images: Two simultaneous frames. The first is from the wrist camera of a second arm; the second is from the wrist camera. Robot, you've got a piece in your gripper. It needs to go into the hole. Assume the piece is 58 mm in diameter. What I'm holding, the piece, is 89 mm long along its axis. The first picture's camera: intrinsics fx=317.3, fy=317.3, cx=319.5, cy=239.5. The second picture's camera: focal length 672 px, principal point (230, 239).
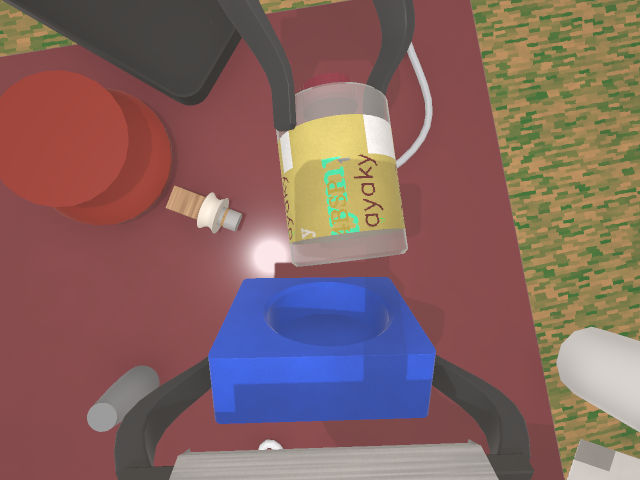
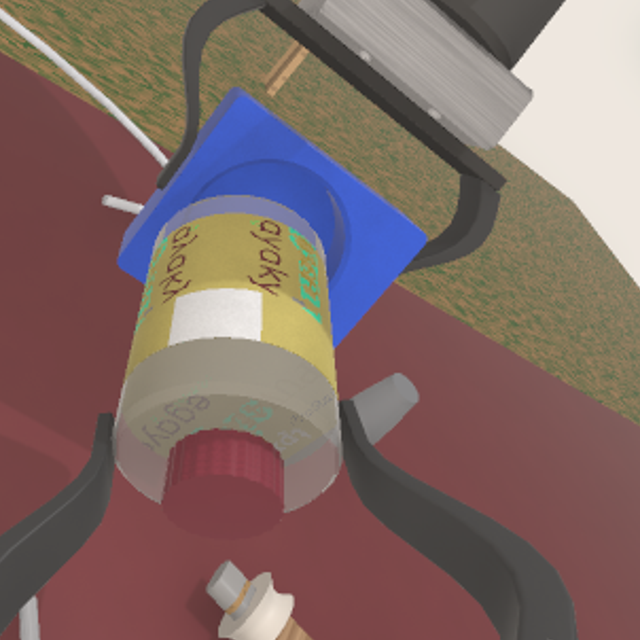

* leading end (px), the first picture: (349, 259)
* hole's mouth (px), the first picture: (328, 307)
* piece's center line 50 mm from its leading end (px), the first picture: (337, 163)
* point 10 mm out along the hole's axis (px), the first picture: (328, 289)
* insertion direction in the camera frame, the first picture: [-0.01, 0.96, 0.28]
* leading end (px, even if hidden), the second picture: (238, 261)
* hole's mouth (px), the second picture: (265, 244)
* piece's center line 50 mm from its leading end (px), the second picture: (231, 377)
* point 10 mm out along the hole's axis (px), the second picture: (268, 253)
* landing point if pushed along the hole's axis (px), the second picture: (233, 239)
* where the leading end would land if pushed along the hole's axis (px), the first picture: (348, 302)

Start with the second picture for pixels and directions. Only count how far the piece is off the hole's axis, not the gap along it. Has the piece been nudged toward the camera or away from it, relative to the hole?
Toward it

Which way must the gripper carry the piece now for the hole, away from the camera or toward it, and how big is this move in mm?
Away from the camera, 5.4 mm.

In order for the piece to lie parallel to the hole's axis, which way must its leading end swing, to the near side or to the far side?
far side

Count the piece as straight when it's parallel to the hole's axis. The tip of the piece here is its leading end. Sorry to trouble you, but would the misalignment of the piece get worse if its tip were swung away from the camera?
No

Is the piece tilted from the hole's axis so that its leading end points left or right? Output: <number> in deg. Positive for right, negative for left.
11

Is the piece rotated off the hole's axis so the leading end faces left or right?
right

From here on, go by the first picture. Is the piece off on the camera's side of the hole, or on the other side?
the other side
